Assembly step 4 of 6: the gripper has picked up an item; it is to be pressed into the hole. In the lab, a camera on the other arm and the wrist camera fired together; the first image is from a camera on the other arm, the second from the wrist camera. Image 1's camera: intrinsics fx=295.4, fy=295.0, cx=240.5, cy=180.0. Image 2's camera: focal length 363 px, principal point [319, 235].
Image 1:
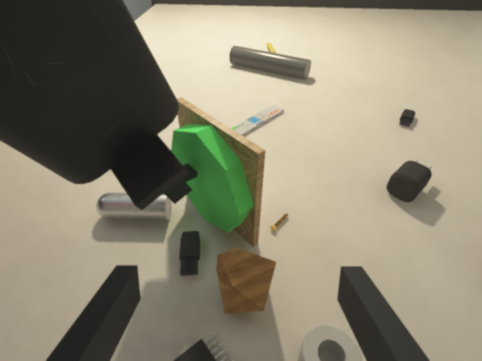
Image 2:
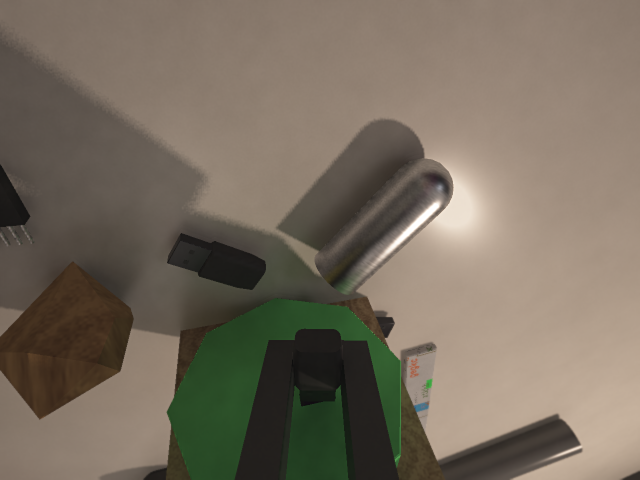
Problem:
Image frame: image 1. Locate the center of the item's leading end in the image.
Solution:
[192, 170]
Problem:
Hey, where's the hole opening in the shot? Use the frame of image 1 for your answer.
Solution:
[192, 169]
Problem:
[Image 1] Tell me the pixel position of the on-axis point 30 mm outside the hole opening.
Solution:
[155, 188]
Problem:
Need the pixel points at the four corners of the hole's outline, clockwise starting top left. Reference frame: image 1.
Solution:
[187, 163], [197, 171], [198, 176], [188, 168]
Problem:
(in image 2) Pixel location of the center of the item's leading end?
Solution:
[317, 395]
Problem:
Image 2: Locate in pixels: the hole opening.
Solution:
[317, 396]
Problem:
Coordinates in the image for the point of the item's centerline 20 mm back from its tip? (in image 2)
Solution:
[317, 365]
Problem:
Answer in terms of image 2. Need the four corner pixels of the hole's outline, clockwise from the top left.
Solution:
[298, 393], [332, 385], [336, 398], [301, 406]
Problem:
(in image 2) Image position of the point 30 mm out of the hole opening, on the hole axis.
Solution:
[314, 344]
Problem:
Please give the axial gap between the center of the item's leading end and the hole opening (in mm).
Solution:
0.4
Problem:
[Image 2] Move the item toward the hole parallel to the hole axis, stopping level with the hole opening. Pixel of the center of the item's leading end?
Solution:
[317, 395]
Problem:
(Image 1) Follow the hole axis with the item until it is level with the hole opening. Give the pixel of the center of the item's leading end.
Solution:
[192, 169]
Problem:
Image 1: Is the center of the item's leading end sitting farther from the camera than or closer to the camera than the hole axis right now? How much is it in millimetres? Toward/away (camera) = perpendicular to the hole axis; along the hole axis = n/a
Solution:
0.1 mm farther
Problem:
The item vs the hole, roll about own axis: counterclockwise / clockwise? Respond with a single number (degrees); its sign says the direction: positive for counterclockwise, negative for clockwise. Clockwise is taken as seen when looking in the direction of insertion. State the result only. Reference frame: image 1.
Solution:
-12.5
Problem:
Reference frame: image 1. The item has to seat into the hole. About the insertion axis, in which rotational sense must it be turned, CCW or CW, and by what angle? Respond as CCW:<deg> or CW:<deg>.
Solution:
CCW:12.5
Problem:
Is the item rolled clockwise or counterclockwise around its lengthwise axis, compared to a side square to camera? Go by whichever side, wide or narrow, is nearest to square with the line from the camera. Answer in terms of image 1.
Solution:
Counterclockwise
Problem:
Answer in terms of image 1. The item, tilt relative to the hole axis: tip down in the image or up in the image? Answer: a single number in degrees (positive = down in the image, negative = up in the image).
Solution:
3.0
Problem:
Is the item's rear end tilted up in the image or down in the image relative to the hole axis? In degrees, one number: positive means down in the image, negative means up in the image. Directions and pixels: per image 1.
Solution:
-3.0
